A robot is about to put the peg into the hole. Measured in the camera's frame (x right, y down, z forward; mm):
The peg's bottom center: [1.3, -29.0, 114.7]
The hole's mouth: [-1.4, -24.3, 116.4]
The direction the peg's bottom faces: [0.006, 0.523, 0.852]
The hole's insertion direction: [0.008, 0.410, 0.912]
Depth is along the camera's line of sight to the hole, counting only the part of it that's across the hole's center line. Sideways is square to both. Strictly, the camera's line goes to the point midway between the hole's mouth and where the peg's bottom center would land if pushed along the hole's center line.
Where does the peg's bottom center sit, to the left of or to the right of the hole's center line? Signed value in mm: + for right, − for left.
2.8
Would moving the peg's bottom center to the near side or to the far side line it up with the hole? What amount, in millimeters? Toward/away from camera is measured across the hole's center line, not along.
3.5 mm to the near side
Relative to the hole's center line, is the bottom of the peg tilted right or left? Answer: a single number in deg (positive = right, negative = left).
0
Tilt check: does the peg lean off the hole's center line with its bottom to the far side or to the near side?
Near side
